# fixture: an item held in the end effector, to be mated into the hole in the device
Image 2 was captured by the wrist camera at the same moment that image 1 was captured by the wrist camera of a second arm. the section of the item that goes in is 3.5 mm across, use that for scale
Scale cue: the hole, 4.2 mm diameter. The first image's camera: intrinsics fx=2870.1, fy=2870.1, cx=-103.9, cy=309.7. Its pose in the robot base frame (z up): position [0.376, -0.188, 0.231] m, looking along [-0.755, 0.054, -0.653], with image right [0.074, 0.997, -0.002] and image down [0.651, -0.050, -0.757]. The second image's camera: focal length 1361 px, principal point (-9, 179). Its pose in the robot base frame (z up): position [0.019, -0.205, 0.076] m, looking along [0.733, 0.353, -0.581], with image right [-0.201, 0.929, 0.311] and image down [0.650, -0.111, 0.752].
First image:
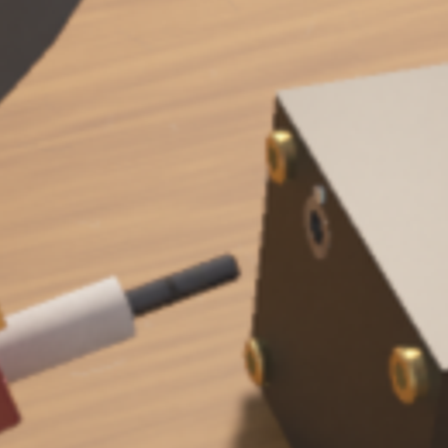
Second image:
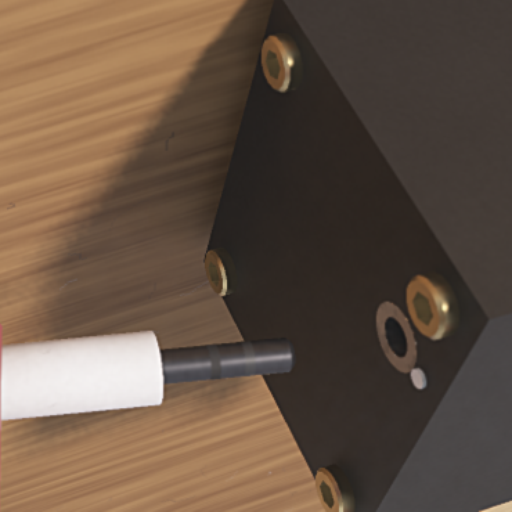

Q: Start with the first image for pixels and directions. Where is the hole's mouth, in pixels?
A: (316, 227)
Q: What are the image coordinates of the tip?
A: (236, 265)
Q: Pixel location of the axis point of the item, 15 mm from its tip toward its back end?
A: (116, 310)
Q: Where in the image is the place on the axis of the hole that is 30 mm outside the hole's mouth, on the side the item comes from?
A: (69, 269)
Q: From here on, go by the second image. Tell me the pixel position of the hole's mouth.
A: (396, 337)
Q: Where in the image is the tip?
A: (291, 354)
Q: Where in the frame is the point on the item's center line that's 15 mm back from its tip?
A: (145, 368)
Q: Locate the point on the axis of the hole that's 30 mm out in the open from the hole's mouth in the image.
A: (120, 415)
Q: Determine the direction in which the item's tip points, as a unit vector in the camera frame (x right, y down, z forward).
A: [0.99, -0.09, 0.06]
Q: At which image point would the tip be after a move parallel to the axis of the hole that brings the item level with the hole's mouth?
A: (381, 328)
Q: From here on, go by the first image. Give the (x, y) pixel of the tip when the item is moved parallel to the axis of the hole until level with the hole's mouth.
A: (320, 250)
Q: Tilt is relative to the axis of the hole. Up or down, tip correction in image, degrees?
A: Down 11°
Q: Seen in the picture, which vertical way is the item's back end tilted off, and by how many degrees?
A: Down, 11°
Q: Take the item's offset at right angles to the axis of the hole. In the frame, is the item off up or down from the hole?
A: down
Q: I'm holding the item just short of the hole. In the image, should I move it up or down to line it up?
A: up
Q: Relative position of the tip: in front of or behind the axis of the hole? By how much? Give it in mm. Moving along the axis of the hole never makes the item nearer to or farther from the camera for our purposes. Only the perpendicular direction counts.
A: 0.2 mm behind
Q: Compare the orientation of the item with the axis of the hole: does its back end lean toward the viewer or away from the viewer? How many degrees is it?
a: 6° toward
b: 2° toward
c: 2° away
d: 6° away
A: d
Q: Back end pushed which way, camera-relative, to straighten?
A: Toward the camera.
